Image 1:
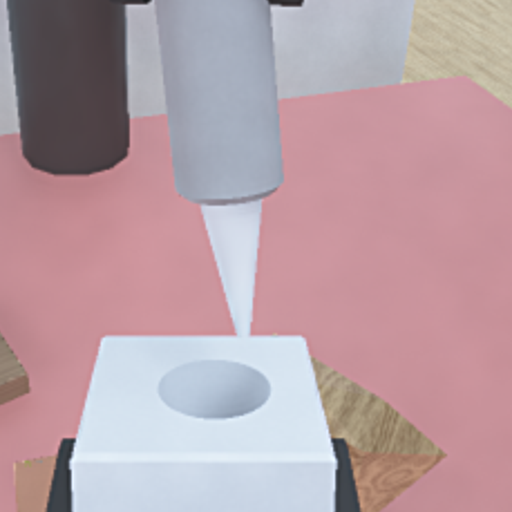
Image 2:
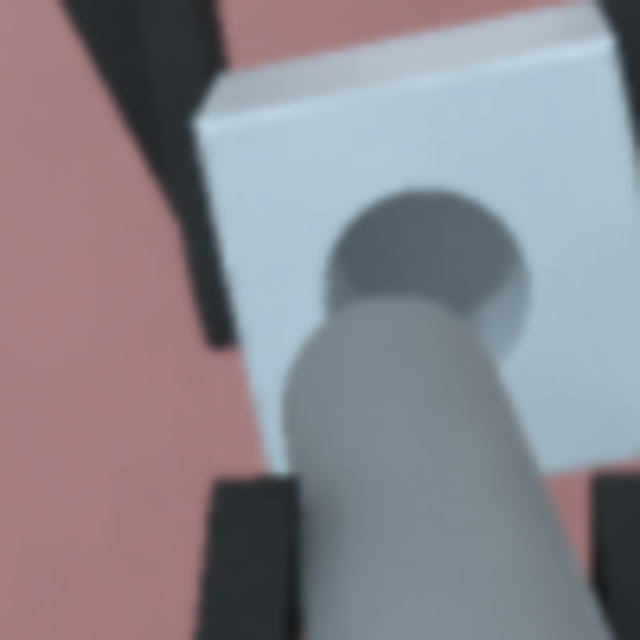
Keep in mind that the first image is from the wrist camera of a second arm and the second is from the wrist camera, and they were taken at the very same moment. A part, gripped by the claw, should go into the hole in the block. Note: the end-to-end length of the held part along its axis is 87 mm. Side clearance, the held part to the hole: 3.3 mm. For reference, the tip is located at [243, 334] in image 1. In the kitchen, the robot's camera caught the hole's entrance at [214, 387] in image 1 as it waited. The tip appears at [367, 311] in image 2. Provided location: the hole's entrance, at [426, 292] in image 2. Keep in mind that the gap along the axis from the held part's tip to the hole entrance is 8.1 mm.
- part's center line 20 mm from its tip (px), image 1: [228, 173]
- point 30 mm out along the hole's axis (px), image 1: [215, 154]
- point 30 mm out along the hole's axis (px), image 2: [424, 439]
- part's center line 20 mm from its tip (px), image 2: [394, 412]
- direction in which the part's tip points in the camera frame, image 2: [-0.11, -0.04, 0.99]
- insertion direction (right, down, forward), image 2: [-0.01, -0.03, 1.00]
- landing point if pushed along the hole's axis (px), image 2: [371, 278]
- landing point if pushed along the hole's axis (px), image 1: [242, 394]
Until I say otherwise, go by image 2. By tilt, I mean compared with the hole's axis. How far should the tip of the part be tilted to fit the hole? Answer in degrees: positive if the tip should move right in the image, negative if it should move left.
+5.8°
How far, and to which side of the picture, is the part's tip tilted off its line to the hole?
5.8° to the left
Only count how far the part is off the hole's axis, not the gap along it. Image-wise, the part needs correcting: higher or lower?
Lower
